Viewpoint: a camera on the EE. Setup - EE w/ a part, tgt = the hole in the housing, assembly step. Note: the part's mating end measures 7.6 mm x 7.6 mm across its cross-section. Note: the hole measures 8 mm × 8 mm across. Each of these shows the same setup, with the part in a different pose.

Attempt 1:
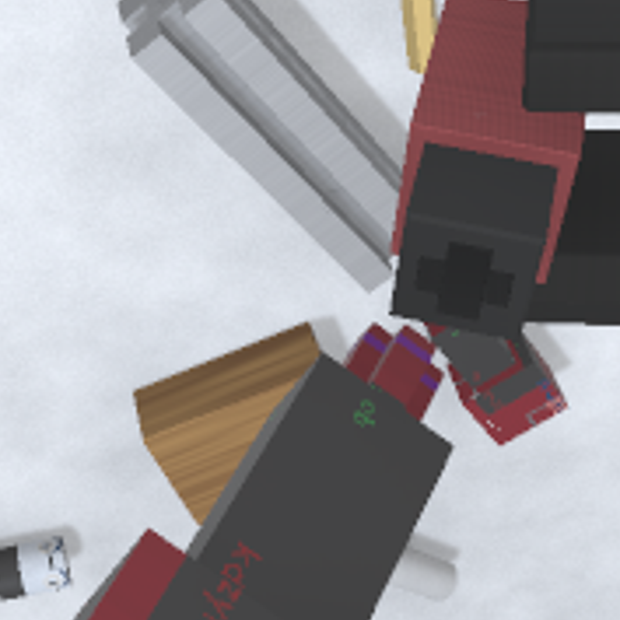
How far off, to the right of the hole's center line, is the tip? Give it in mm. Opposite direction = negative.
-4
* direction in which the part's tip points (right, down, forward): [0.40, -0.69, 0.60]

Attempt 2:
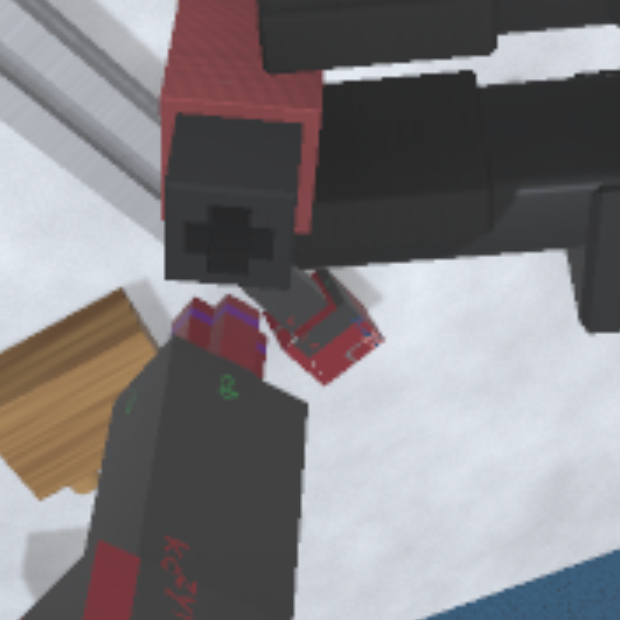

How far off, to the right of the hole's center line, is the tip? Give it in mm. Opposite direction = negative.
0

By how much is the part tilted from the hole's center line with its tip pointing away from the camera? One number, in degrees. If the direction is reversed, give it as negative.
2
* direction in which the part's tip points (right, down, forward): [0.06, -0.76, 0.65]

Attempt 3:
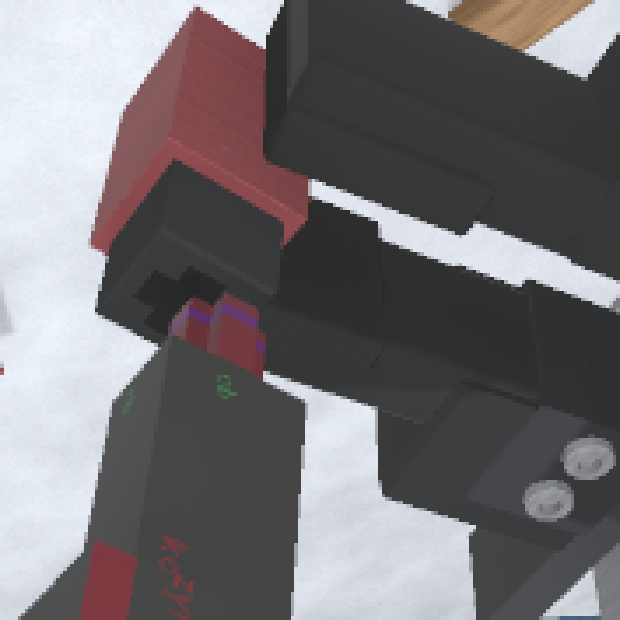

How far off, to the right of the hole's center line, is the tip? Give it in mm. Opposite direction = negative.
3

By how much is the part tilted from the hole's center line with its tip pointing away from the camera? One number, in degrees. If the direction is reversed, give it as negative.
-2
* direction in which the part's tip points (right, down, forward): [0.06, -0.76, 0.65]

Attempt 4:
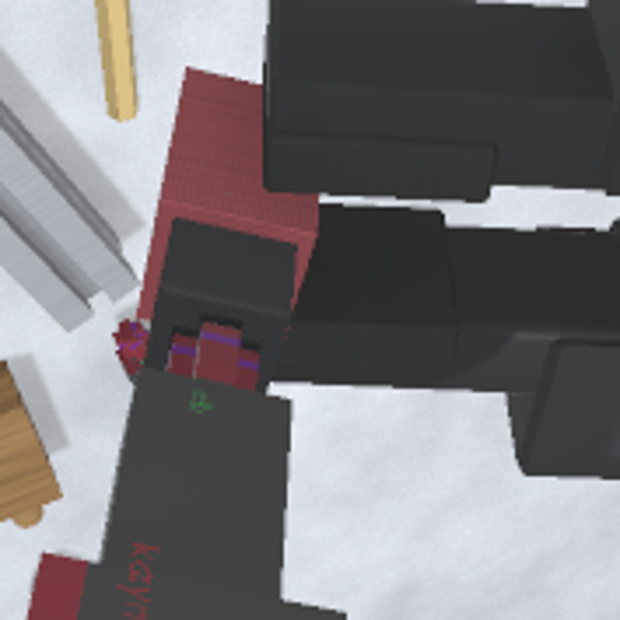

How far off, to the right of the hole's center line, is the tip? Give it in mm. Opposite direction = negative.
0

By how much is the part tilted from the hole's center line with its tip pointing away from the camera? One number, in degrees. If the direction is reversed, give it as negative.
3
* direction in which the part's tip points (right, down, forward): [0.04, -0.69, 0.72]

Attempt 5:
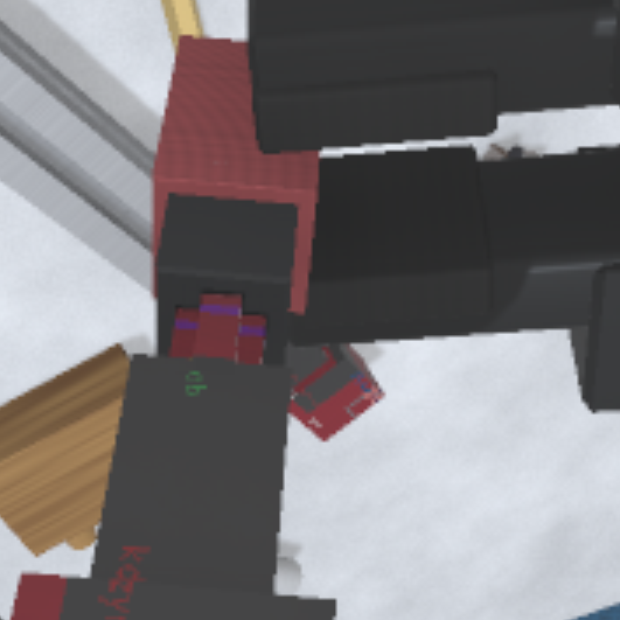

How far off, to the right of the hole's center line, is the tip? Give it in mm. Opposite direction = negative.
0

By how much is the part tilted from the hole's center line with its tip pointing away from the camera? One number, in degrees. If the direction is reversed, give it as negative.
0
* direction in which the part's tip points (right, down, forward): [0.06, -0.76, 0.65]

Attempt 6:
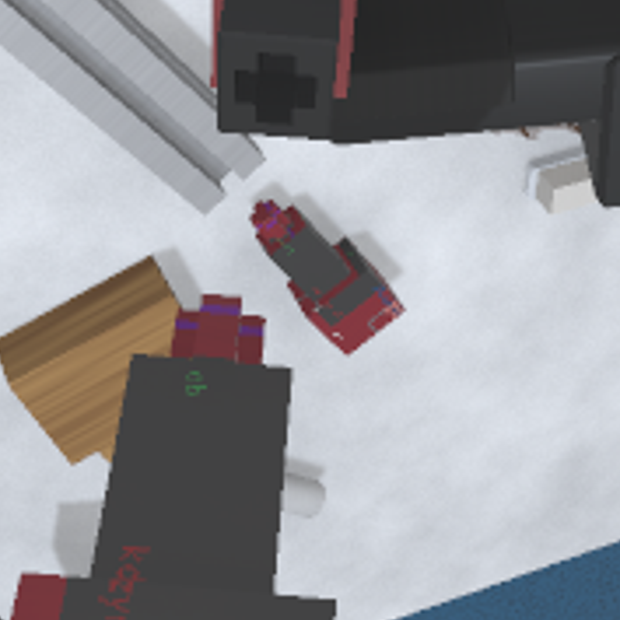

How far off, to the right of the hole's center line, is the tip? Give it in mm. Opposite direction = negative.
-2

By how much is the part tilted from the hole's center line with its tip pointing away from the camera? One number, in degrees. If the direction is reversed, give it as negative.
0
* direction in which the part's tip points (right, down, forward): [0.06, -0.76, 0.65]

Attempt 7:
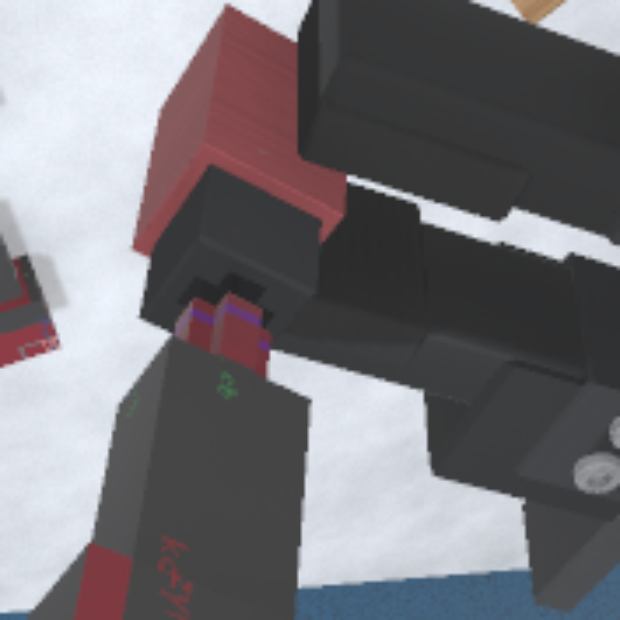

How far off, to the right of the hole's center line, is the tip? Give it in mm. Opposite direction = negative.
0

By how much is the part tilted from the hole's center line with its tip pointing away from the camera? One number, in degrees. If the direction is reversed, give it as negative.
0
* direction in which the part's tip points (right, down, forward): [0.07, -0.76, 0.65]

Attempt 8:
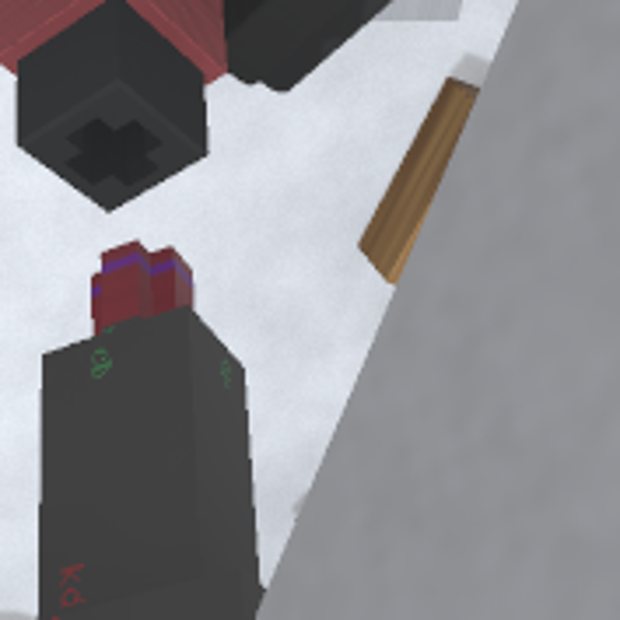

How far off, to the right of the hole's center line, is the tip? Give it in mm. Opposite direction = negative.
2

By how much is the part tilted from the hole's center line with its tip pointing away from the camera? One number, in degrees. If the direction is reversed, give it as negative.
0
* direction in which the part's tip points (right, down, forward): [-0.07, -0.86, 0.50]
